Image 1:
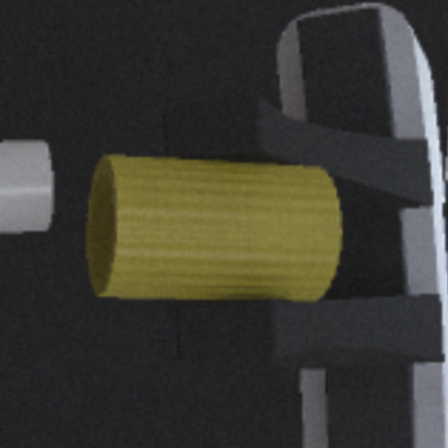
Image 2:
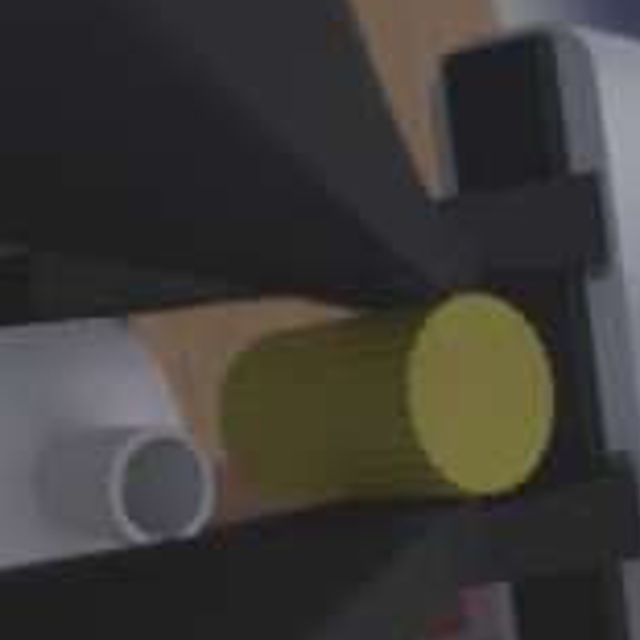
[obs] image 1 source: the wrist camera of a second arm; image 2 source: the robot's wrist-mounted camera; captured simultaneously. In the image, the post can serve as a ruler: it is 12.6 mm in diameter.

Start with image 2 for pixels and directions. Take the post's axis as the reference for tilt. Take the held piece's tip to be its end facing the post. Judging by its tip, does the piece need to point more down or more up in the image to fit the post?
up

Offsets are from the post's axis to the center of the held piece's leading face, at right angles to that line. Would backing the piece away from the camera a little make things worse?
Yes

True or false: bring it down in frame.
True

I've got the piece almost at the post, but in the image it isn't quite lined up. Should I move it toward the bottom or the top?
bottom
